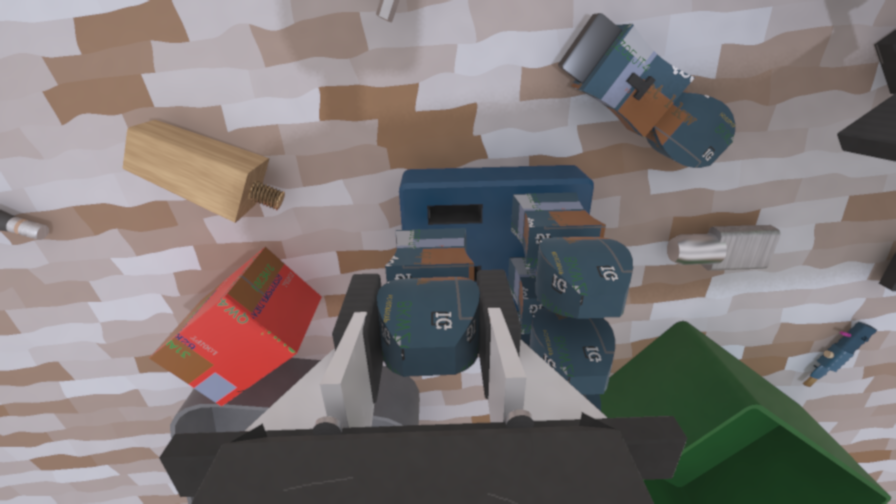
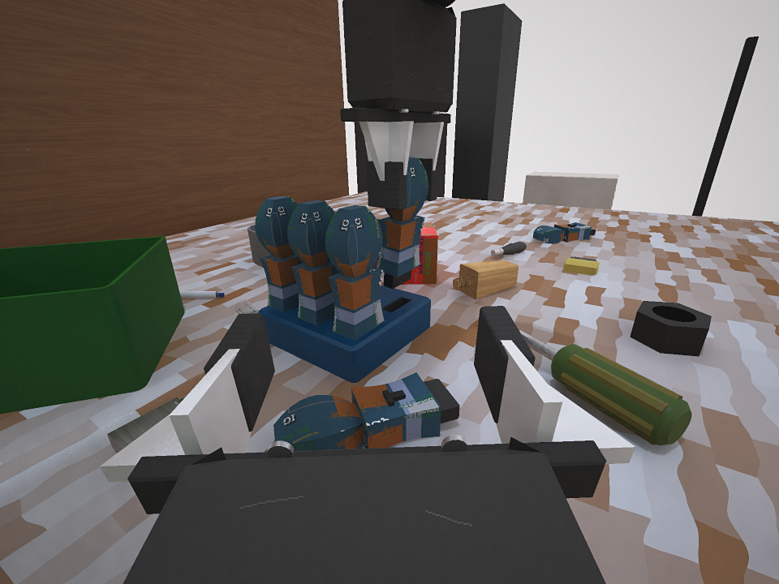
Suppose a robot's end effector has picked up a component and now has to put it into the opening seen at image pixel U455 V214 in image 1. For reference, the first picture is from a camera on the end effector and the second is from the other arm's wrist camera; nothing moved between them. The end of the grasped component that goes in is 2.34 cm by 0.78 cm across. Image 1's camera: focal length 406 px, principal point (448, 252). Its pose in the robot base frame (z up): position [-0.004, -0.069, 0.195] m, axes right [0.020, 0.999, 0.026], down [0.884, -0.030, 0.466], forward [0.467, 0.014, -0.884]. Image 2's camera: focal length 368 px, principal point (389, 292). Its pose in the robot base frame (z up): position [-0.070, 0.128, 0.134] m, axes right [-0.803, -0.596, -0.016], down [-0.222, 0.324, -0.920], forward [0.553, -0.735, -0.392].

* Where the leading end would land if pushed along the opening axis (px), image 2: (397, 296)
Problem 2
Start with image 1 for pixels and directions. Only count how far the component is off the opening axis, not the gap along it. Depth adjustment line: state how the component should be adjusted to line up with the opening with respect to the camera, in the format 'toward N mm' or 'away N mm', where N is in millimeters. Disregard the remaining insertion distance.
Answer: toward 6.9 mm
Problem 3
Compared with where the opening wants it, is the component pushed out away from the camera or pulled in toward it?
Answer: Pushed out
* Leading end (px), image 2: (397, 282)
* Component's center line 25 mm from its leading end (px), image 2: (400, 250)
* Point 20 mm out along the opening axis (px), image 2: (396, 277)
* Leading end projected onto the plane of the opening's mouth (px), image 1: (432, 229)
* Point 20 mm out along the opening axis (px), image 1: (457, 233)
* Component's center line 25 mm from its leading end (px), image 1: (431, 262)
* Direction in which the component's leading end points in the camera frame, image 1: [-0.03, -0.37, 0.93]
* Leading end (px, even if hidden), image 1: (431, 239)
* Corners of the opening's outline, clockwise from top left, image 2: (381, 308), (401, 297), (410, 299), (391, 311)
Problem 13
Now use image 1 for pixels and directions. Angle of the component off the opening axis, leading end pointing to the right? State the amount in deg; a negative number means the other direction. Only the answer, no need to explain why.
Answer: 0
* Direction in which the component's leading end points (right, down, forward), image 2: [-0.06, 0.89, 0.45]
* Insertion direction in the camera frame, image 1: [-0.03, -0.47, 0.88]
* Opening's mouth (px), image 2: (396, 304)
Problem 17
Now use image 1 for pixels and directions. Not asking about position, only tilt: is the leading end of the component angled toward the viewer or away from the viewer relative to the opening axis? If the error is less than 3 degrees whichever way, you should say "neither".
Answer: Away
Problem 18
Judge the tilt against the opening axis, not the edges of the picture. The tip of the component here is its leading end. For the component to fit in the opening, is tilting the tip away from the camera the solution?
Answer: No
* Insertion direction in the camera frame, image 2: [0.02, 0.92, 0.39]
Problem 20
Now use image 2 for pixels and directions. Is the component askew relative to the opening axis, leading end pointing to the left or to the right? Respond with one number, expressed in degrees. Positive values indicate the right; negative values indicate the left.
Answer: -5
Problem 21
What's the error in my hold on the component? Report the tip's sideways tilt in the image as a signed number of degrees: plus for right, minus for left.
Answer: -5°
